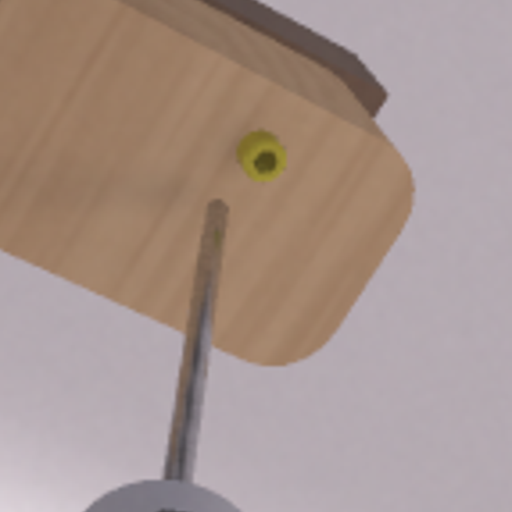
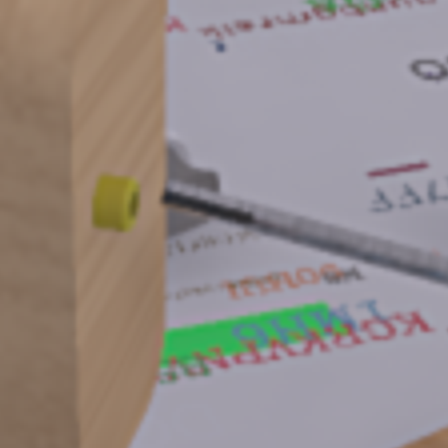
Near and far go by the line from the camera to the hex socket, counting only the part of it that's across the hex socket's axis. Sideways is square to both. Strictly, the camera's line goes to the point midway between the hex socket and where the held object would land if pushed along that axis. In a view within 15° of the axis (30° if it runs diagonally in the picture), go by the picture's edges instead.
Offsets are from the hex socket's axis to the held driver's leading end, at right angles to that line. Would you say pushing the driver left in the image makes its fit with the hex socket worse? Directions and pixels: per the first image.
Yes
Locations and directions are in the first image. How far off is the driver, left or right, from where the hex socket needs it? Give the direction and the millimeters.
8 mm left
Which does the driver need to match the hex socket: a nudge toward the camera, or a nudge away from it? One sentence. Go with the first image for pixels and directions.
It needs a nudge toward the camera.
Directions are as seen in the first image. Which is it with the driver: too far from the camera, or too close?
Too far from the camera, 2 mm.
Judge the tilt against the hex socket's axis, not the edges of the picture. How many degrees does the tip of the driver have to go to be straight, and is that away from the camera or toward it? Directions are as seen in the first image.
9°, toward the camera
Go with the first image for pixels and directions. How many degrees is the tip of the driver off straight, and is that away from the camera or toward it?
9°, away from the camera
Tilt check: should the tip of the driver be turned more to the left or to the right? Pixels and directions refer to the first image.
left
